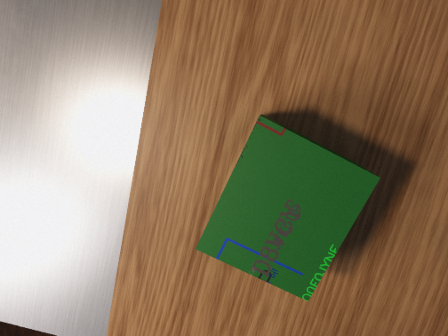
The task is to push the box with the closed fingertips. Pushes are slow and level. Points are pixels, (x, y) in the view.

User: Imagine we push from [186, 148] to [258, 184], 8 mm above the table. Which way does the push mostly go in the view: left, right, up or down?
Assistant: right

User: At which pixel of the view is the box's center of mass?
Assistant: [284, 203]

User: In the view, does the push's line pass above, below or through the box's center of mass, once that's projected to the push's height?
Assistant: Through it

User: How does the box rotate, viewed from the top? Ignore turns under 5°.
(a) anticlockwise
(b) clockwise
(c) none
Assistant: c
